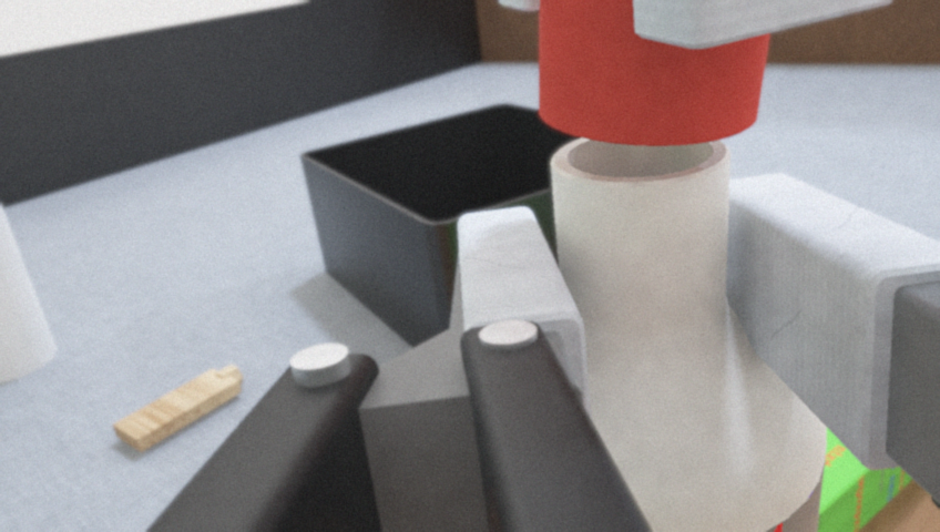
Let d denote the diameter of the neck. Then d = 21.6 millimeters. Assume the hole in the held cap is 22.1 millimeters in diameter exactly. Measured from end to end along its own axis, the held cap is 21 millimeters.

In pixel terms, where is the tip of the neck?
(638, 152)
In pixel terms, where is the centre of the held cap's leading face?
(644, 112)
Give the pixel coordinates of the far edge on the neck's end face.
(638, 128)
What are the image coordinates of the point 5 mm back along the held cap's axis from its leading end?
(648, 69)
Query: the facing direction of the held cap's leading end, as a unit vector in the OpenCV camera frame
[0.03, 0.88, 0.47]
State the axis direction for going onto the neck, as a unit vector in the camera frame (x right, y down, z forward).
[0.12, 0.89, 0.44]
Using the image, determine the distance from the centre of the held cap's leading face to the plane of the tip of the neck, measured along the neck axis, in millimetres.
5.5
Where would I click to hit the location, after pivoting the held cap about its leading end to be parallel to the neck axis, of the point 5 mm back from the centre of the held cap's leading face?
(644, 69)
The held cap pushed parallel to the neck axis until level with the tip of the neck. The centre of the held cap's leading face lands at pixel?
(645, 157)
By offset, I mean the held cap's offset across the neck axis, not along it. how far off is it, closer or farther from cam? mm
closer, 1.9 mm
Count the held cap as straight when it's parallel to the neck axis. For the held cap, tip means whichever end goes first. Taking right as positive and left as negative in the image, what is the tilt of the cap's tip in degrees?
-5°
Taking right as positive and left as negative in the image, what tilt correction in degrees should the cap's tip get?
5°
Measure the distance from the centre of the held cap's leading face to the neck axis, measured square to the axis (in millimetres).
2.1
